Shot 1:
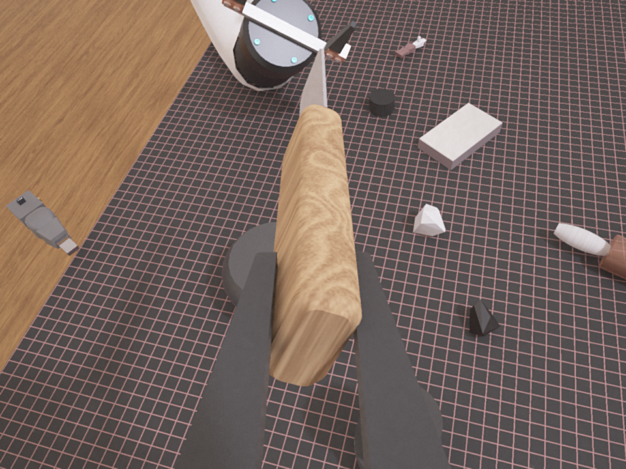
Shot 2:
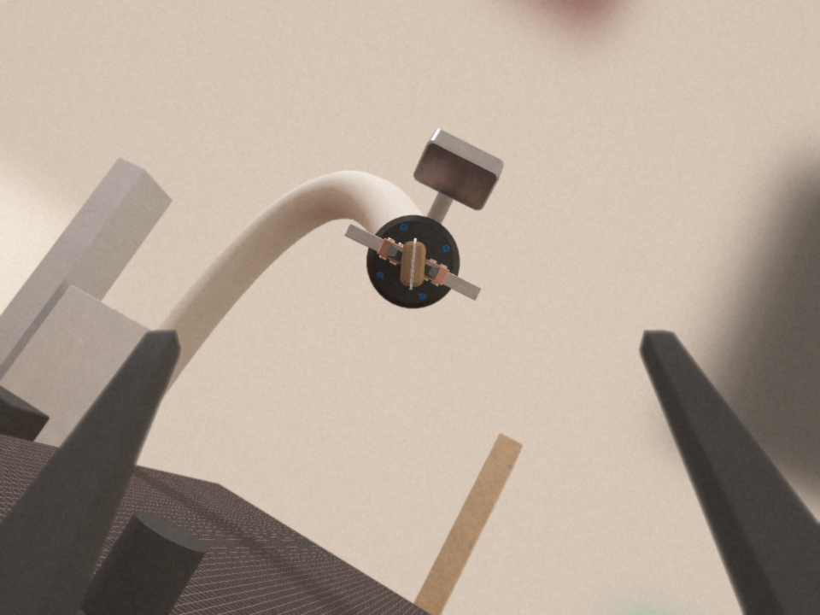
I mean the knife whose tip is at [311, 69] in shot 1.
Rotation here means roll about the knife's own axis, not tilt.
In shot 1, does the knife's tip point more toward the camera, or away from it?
away
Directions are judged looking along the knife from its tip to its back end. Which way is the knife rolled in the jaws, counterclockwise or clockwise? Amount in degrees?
counterclockwise, 21°
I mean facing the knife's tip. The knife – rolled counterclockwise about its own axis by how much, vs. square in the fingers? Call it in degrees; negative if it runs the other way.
+21
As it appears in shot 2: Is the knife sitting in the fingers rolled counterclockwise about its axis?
yes
